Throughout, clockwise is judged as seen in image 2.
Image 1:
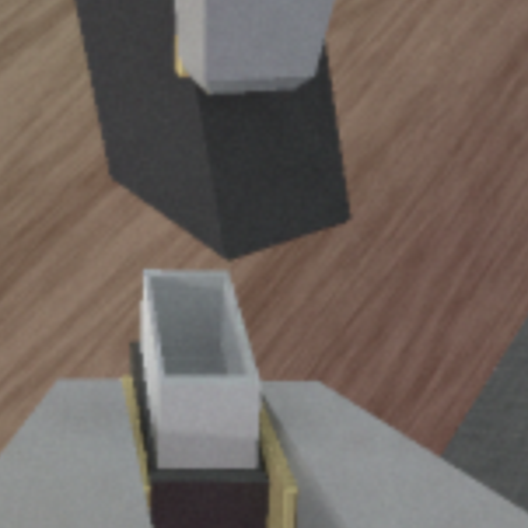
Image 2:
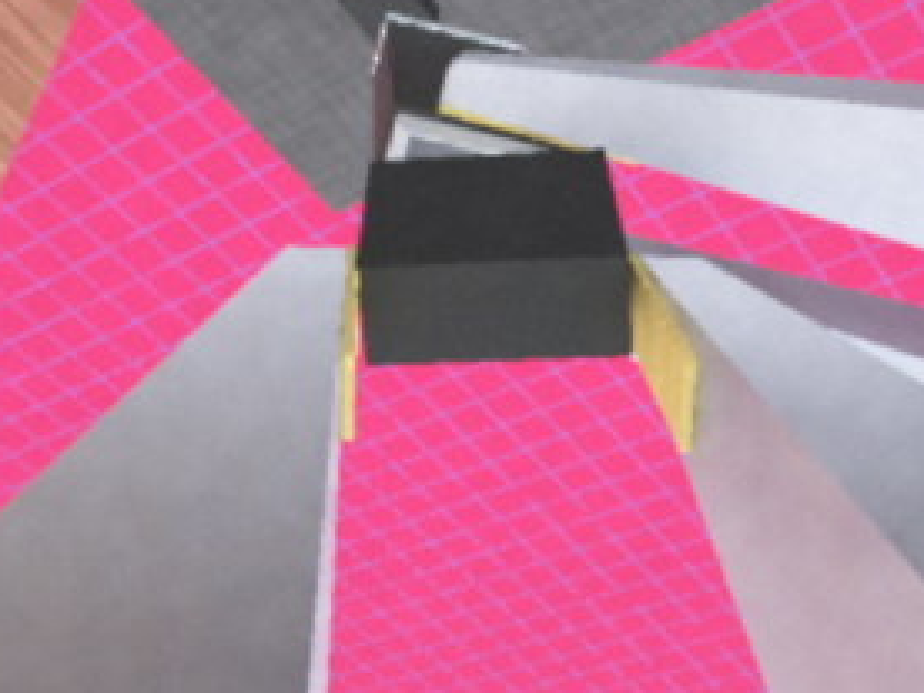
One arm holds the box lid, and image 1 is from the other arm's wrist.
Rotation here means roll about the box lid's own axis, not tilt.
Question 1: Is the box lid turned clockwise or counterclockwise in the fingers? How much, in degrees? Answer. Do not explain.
counterclockwise, 7 deg
